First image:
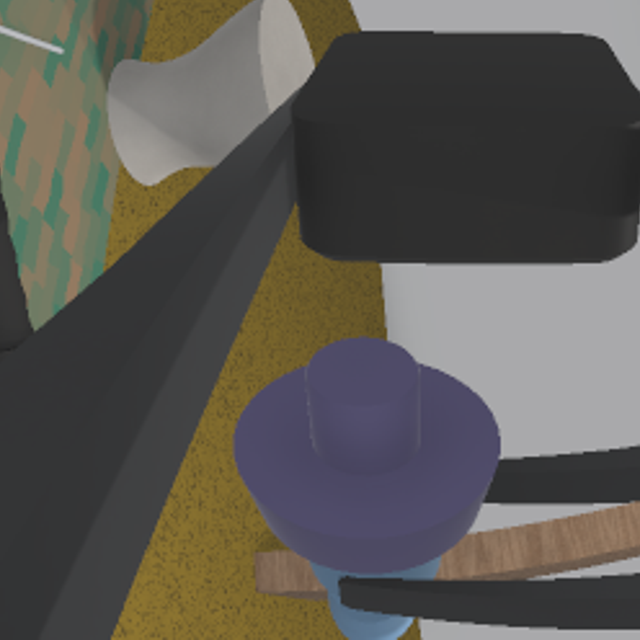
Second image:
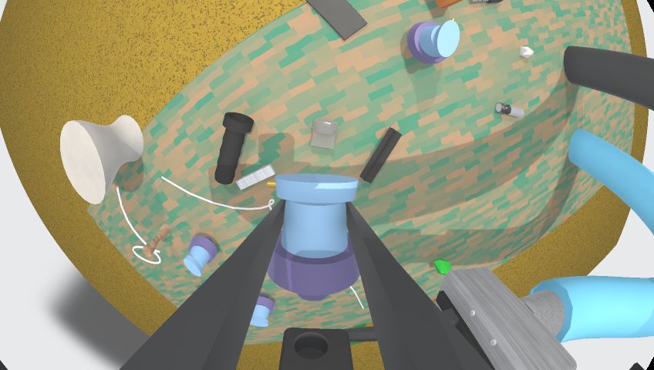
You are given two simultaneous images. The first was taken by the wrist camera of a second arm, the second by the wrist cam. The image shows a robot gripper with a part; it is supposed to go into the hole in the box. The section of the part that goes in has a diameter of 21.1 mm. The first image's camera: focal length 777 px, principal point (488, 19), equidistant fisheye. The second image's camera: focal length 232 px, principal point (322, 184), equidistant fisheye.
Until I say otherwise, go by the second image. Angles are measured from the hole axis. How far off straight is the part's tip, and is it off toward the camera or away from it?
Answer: 2°, toward the camera

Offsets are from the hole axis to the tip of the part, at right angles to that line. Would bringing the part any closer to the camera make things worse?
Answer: No

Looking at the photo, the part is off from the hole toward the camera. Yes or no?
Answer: No
